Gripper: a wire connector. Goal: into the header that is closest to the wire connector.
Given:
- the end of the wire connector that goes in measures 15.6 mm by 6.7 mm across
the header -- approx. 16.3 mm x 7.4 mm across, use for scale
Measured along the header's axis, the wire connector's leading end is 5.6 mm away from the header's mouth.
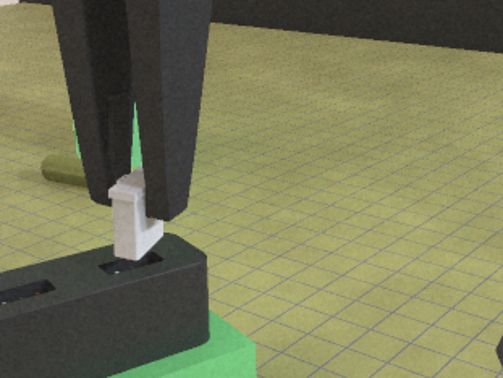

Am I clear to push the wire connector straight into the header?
No. Tilt the wire connector's top 2 degrees left and 4 degrees away from the camera, pivoting on its bottom. Turn it 37 degrees clockwise, as seen from its top. Shift the wire connector 0.0024 m left and 0.0023 m away from the camera. Then slide it straight in.

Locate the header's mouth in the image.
[131, 262]

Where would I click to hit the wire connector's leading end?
[139, 246]

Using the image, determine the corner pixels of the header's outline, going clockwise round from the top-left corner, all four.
[96, 265], [152, 250], [165, 260], [108, 275]

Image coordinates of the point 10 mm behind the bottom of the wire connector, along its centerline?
[138, 211]

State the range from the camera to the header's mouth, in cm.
21.8 cm

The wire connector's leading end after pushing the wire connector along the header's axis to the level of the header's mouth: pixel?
[140, 265]

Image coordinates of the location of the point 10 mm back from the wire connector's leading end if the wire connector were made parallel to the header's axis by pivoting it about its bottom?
[136, 210]
